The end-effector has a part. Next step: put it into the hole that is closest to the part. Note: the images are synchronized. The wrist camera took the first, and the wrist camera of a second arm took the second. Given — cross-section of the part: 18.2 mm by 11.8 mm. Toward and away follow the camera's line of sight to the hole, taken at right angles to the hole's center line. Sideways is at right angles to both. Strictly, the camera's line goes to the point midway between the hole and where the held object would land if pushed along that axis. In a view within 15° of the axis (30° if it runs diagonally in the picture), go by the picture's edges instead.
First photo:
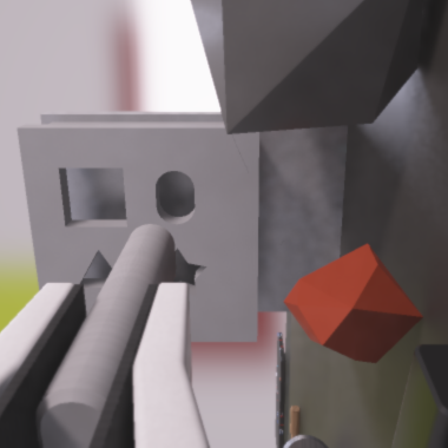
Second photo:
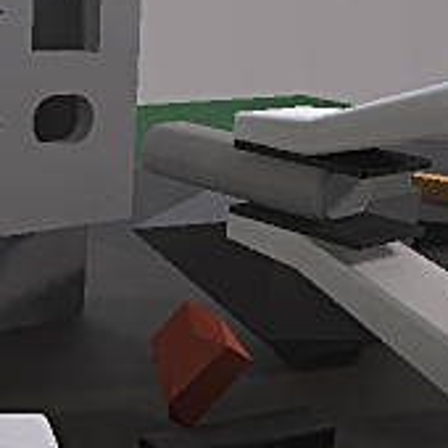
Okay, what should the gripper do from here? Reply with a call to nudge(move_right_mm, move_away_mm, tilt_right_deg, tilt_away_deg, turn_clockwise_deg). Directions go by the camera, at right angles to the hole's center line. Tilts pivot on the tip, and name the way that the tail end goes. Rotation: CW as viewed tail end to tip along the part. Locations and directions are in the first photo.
nudge(-0.2, 0.1, 0, 0, 0)
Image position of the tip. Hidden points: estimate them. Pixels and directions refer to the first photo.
[153, 254]
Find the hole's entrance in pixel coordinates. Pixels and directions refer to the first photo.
[175, 198]
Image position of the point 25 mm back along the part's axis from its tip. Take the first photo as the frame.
[129, 313]
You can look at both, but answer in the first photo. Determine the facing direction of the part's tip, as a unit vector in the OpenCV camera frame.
[0.00, -0.27, 0.96]
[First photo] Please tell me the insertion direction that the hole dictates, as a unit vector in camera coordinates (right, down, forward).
[0.00, -0.27, 0.96]
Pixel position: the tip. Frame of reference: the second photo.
[166, 146]
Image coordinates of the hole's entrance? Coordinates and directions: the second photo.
[63, 120]
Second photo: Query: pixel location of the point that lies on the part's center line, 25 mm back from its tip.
[241, 165]
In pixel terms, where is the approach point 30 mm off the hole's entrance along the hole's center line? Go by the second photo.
[138, 138]
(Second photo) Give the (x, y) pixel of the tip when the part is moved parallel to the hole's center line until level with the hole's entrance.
[63, 121]
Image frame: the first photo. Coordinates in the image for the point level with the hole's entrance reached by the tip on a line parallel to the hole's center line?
[175, 197]
